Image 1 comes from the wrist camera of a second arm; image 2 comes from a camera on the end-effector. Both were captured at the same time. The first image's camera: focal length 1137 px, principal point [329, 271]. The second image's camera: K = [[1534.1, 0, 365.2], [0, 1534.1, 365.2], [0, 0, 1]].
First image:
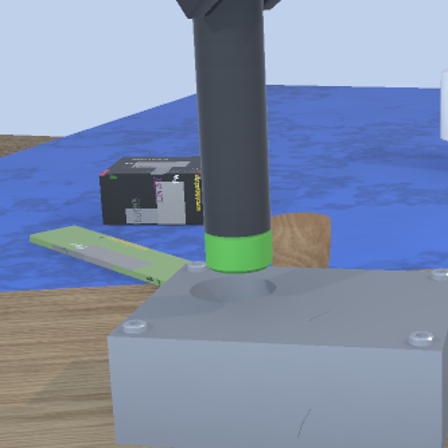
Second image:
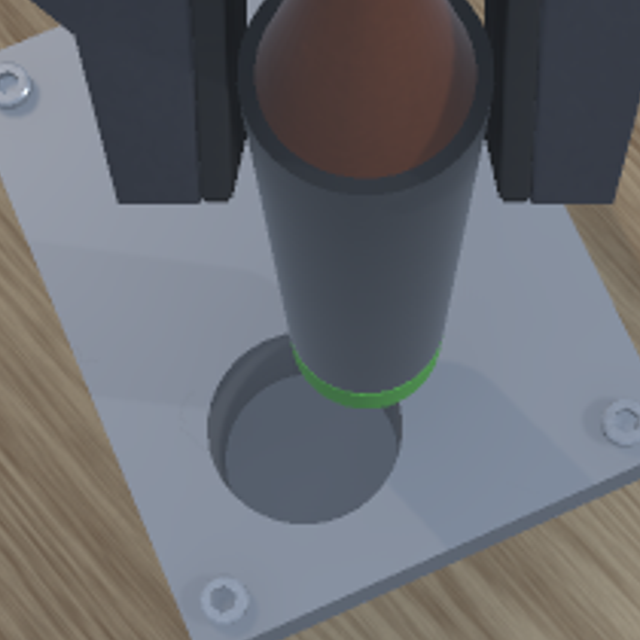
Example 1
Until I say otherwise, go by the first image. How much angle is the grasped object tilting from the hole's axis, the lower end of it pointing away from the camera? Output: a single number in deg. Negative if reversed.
0
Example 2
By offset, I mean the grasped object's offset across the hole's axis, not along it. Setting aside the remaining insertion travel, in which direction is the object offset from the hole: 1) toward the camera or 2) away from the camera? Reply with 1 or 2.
1
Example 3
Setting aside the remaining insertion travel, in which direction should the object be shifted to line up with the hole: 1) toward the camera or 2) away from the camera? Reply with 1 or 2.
2
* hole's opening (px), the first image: [233, 288]
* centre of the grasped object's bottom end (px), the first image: [239, 265]
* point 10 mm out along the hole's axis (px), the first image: [231, 254]
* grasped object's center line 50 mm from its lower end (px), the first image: [230, 79]
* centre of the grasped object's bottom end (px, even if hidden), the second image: [366, 337]
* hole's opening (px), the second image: [304, 427]
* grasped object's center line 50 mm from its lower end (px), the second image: [366, 205]
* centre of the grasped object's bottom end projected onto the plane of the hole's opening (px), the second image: [366, 355]
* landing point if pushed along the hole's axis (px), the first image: [241, 301]
